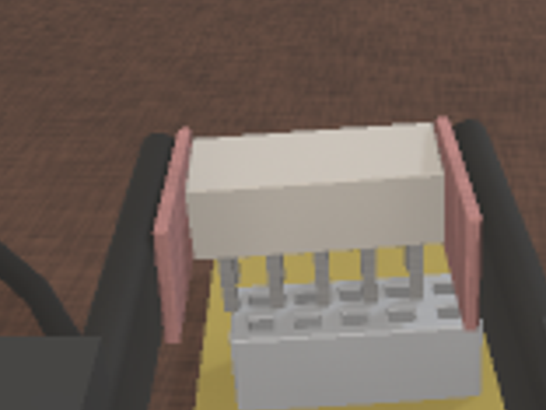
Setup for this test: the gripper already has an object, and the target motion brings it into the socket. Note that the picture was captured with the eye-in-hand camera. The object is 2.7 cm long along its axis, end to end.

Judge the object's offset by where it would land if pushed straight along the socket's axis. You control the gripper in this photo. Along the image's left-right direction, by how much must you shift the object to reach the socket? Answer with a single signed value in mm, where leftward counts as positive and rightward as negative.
-5.1 mm

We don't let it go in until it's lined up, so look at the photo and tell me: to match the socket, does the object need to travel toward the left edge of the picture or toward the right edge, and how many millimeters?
Toward the right edge, 5.1 mm

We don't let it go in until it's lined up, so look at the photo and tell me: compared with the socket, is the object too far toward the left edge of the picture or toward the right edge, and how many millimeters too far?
Toward the left edge, 5.1 mm

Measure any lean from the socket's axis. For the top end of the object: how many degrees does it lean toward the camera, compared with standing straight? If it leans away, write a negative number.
+7°

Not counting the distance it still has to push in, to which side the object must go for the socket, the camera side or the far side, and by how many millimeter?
To the camera side, 5.2 mm.

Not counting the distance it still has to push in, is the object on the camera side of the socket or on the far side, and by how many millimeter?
On the far side, 5.2 mm.

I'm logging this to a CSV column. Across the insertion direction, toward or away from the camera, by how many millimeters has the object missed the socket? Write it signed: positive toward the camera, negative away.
-5.2
